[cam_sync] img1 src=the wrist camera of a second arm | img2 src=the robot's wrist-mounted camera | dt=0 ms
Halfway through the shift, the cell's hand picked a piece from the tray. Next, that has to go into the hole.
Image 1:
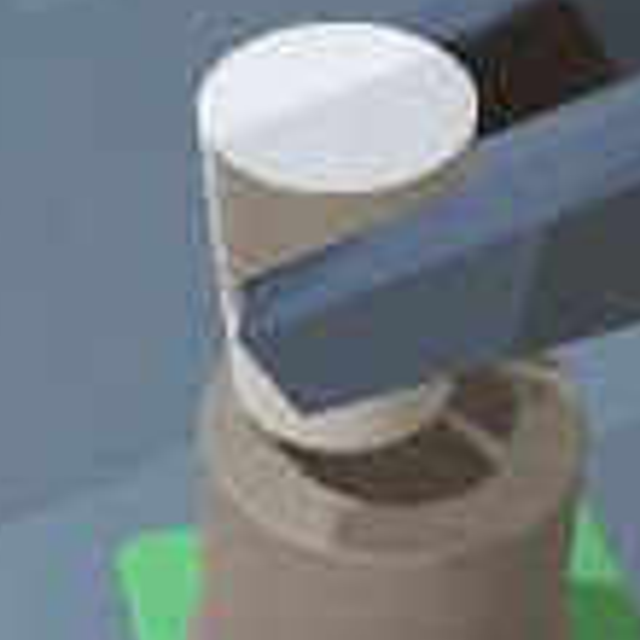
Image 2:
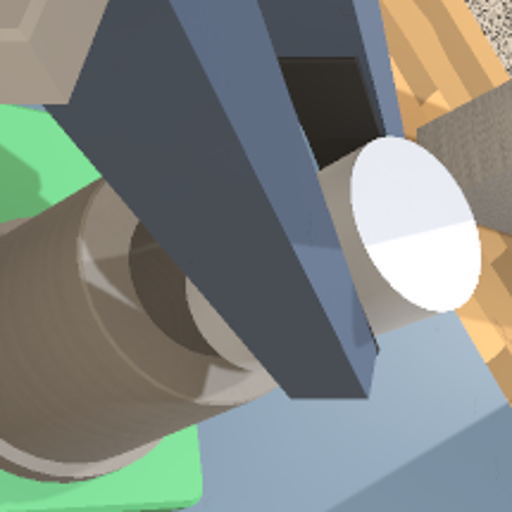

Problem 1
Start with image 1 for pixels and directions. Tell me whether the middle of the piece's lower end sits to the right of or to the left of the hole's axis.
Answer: left
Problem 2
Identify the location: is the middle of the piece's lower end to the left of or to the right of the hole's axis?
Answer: left
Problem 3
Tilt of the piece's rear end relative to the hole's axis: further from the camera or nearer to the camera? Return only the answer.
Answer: nearer
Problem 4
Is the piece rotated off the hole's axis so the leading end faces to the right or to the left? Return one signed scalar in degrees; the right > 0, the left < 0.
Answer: 3
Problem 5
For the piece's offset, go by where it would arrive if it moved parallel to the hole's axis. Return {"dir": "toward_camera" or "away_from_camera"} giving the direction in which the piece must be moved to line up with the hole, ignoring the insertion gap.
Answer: {"dir": "toward_camera"}
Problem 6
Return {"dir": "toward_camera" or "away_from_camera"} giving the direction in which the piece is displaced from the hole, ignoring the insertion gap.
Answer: {"dir": "away_from_camera"}
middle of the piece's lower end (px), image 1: (343, 372)
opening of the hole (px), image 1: (395, 417)
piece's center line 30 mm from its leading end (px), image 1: (338, 119)
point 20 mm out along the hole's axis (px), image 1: (407, 253)
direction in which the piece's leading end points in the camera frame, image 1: [-0.01, 0.71, 0.71]
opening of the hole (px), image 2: (207, 275)
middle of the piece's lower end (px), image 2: (248, 300)
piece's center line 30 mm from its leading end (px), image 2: (410, 227)
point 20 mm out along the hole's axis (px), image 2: (304, 226)
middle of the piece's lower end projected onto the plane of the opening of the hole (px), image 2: (235, 306)
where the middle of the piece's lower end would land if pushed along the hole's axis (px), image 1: (342, 394)
